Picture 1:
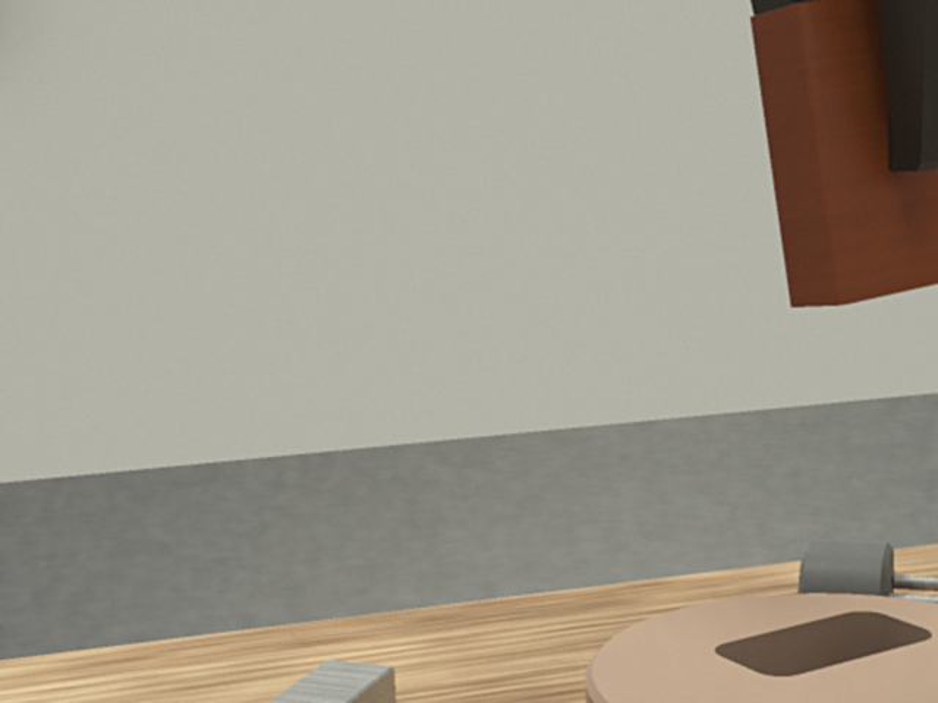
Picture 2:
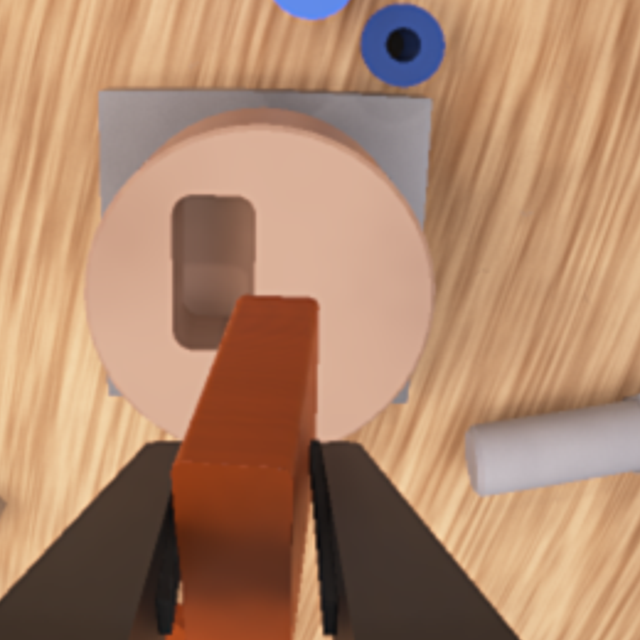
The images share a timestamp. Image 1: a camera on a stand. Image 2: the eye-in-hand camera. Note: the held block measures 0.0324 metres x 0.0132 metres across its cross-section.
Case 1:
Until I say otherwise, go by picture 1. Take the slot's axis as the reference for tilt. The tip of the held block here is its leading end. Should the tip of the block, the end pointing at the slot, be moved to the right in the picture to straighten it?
No

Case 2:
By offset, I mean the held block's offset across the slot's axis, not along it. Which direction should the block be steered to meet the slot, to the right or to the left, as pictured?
It should be steered to the left.

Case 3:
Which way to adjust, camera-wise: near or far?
Far.

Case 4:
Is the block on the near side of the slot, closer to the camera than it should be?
Yes

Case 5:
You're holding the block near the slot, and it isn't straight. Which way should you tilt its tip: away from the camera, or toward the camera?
away

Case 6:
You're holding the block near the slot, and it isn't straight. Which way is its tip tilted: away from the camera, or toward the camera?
toward

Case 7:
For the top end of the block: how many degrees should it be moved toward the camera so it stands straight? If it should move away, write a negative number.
+2°
